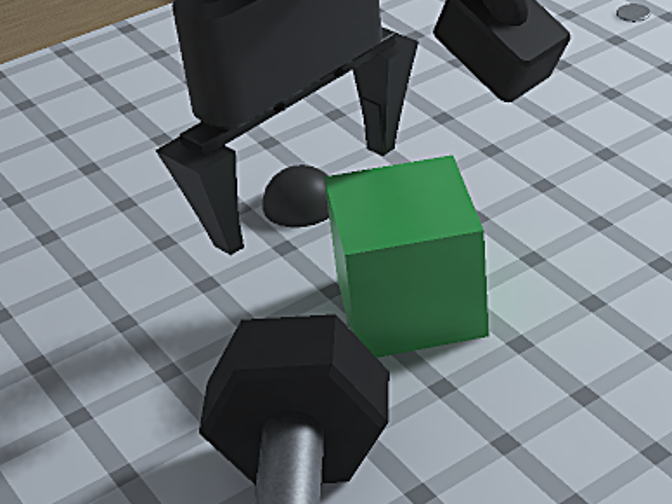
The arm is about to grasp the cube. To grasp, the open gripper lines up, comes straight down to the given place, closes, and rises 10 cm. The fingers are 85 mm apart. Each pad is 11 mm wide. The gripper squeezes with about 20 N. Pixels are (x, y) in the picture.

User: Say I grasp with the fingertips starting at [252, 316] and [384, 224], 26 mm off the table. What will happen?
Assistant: A finger hits the cube on the way in.
